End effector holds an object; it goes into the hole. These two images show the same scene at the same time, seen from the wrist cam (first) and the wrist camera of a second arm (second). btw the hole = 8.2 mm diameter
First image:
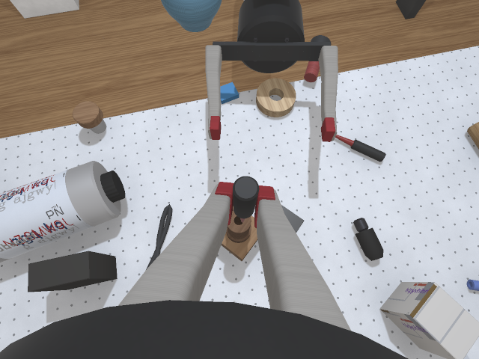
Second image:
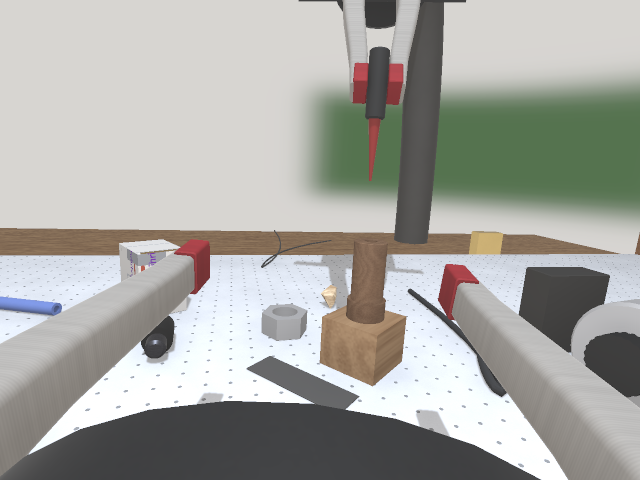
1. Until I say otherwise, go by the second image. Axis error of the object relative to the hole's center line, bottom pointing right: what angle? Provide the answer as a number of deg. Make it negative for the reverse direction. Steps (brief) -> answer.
Bottom at (370, 180)
50 mm back along its center line: (376, 99)
If it were straight, that would be at (376, 99)
The difference has a component of 0.2 px left
At about 1.62 px/mm, that's 0.2 / 1.62 = 0.1 mm
Its rear end leans asin(0.1 / 50) = 0° that way
Final answer: 0
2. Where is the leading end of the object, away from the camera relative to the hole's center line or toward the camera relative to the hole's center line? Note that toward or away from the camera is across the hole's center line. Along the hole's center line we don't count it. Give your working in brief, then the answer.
Bottom at (370, 180), hole at (371, 241)
Gap along the axis ≈ 38.2 mm
Pushed straight in, it lands at (365, 238)
Its miss has a component of 2.1 px away from the camera
Scale that way ≈ 0.26 px/mm
Offset = 2.1 / 0.26 = 8.1 mm
Final answer: Away
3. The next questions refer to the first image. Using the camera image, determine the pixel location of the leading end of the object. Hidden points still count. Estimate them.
(242, 221)
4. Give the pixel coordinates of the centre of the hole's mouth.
(238, 220)
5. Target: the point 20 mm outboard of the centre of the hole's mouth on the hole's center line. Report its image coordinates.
(238, 215)
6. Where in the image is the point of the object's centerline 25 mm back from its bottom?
(243, 213)
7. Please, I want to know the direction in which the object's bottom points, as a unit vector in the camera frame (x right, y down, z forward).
[-0.01, 0.34, 0.94]
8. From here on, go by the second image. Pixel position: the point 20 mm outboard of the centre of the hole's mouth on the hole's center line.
(373, 210)
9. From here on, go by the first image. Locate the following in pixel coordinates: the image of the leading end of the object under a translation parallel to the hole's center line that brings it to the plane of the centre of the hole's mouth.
(241, 230)
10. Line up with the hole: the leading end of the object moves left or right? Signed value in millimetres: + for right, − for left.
-2.4
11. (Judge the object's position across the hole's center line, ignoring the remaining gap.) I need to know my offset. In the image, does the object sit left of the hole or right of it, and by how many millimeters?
Right of it, 2.4 mm
